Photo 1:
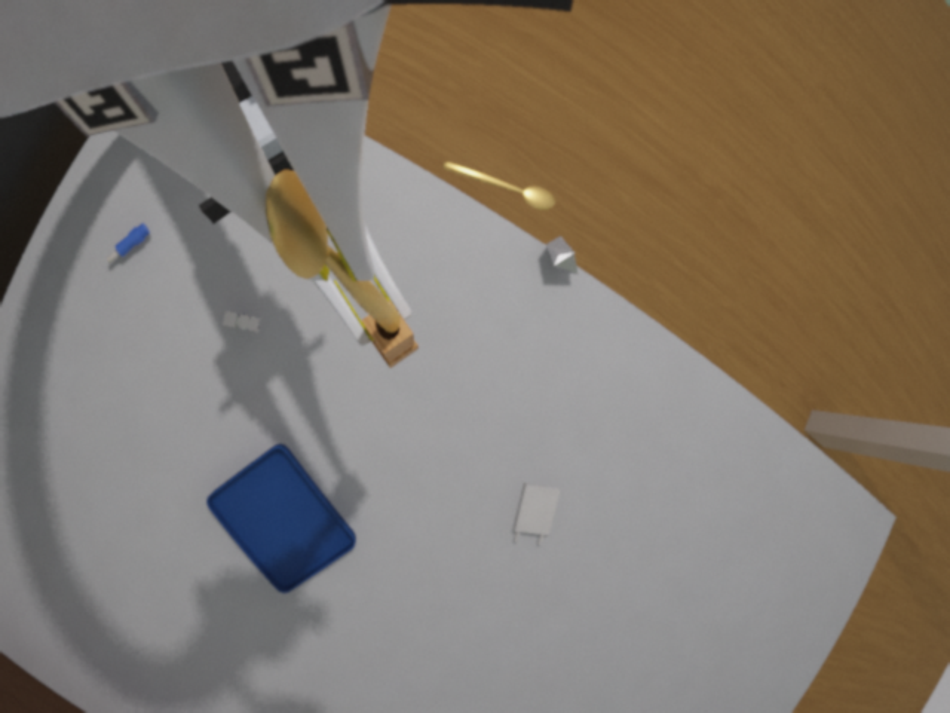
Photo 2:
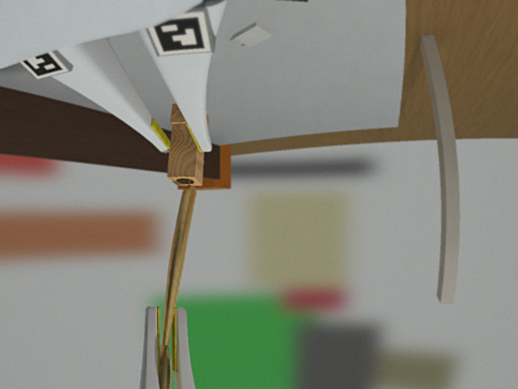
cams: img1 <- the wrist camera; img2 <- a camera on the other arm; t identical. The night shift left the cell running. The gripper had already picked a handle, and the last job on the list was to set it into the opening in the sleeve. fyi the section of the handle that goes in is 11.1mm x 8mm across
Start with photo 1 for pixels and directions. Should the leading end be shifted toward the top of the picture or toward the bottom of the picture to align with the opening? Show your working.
Leading end at (393, 322), opening at (387, 326)
Gap along the axis ≈ 3.2 mm
Pushed straight in, it lands at (394, 324)
Its miss has a component of 2.5 px toward the top of the picture
Scale that way ≈ 1.95 px/mm
Offset = 2.5 / 1.95 = 1.3 mm
Answer: down
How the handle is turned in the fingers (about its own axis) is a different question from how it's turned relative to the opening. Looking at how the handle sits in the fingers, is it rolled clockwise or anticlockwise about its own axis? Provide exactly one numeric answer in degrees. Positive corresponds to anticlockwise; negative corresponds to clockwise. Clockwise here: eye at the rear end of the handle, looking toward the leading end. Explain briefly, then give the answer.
Across its leading end, its midline runs from (393, 329) to (394, 316)
Square in the fingers, that would run from (393, 329) to (394, 316)
So it's rolled about 0°
Answer: 0
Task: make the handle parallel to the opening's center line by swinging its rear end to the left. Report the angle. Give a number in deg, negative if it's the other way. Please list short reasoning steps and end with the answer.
Leading end at (393, 322)
50 mm back along its center line: (366, 295)
If it were straight, that would be at (386, 297)
The difference has a component of 20.6 px to the left
At about 2.46 px/mm, that's 20.6 / 2.46 = 8.4 mm
Its rear end leans asin(8.4 / 50) = 10° that way, so its leading end points to the right
Answer: -10
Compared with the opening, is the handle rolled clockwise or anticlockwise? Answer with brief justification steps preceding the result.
Across its leading end, its midline runs from (393, 329) to (394, 316)
Matched to the opening, that would run from (397, 328) to (390, 317)
So it's rolled about 38° clockwise
Answer: clockwise
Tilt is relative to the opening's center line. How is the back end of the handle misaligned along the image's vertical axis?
Tilted up
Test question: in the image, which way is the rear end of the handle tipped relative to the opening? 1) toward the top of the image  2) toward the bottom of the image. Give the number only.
1
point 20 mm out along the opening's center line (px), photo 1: (384, 318)
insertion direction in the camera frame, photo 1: [-0.10, 0.14, 0.99]
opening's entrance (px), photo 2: (185, 181)
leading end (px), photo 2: (190, 186)
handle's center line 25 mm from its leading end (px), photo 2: (183, 224)
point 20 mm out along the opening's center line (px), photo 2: (183, 212)
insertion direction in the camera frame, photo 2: [0.00, -0.98, 0.22]
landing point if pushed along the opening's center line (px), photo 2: (191, 181)
